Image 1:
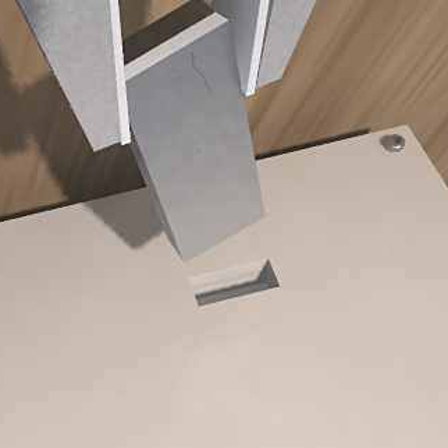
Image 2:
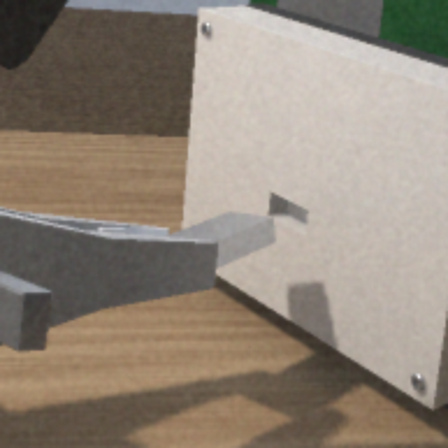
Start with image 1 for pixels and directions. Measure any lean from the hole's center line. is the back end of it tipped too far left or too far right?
left

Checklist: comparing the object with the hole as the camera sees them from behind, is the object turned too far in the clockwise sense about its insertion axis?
No

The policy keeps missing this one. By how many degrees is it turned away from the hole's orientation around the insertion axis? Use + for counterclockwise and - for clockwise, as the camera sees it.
12°

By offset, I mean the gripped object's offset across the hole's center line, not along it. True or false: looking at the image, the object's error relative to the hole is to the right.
False

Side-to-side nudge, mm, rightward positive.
3.1 mm

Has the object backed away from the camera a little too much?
No

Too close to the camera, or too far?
Too close.
